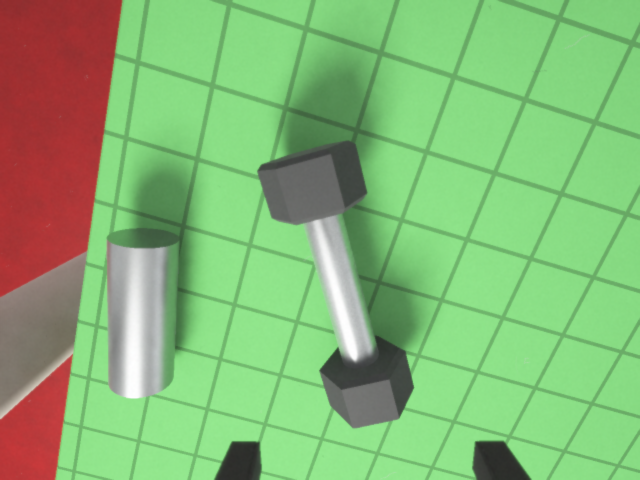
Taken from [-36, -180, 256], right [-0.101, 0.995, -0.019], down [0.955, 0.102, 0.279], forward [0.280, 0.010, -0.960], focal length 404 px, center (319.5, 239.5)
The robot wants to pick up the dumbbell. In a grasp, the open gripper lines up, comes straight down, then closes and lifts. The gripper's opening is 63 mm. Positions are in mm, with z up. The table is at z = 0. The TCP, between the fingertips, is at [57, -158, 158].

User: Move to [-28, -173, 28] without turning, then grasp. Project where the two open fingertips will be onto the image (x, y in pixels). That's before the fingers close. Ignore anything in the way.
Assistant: [281, 140] and [396, 138]

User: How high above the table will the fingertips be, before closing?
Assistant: 28 mm

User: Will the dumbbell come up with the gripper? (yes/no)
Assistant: no

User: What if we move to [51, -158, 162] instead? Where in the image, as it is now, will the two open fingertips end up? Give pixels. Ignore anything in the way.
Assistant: [259, 450] and [482, 449]

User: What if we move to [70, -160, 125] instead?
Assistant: [267, 413] and [431, 412]

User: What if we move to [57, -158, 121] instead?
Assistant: [276, 379] and [440, 378]

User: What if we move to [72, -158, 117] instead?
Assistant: [274, 405] and [430, 405]

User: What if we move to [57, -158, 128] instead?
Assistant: [273, 391] and [445, 390]

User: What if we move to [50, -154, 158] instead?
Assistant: [276, 436] and [492, 436]
